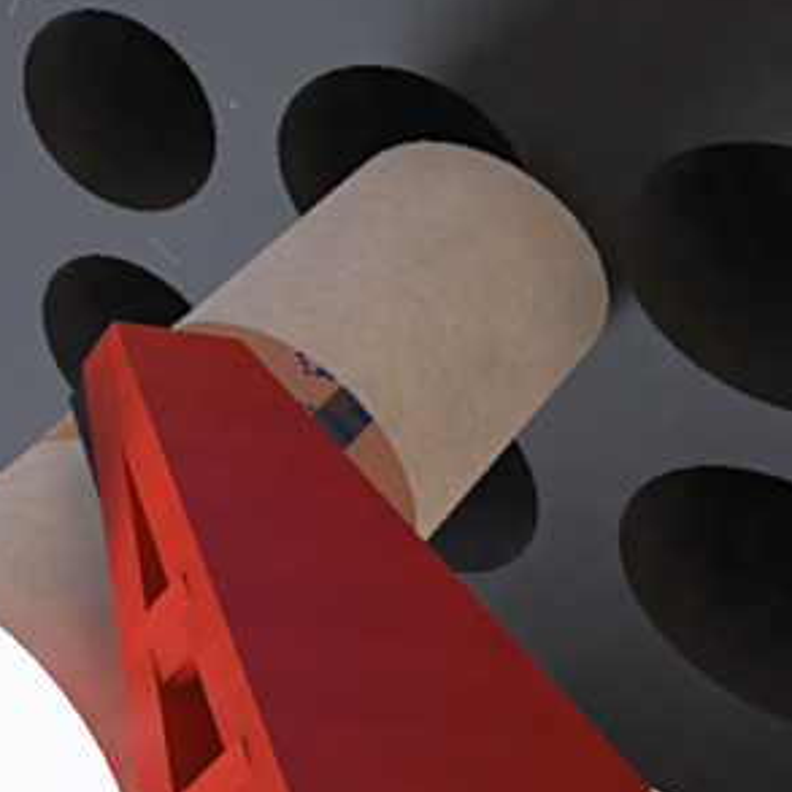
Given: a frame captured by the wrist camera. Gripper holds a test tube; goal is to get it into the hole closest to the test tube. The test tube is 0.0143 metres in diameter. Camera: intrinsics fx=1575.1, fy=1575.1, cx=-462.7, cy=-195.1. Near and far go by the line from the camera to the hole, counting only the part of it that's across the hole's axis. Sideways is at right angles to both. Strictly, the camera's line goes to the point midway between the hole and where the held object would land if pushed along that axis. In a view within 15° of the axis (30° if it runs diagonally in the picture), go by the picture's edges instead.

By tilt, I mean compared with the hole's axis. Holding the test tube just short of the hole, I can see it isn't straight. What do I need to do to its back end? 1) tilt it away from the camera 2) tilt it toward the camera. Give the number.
2
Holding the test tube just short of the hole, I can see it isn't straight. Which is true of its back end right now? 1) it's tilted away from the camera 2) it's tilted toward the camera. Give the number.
1
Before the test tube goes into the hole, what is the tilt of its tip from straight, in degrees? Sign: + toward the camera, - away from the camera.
+3°
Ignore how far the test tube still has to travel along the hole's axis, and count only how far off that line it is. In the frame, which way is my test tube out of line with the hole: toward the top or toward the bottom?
bottom
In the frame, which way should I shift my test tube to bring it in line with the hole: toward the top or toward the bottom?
top
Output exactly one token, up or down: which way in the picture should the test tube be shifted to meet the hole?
up
